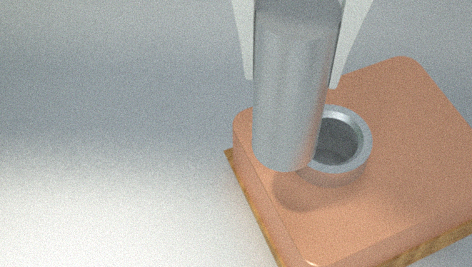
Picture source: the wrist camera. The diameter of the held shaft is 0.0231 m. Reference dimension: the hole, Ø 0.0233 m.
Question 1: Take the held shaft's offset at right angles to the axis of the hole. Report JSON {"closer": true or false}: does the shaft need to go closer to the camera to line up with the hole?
{"closer": false}
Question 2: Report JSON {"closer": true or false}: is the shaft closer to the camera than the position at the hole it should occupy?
{"closer": true}
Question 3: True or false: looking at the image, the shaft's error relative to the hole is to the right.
False
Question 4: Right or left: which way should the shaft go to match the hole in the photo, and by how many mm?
Right, 17.3 mm
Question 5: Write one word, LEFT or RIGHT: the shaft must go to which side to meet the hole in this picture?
RIGHT
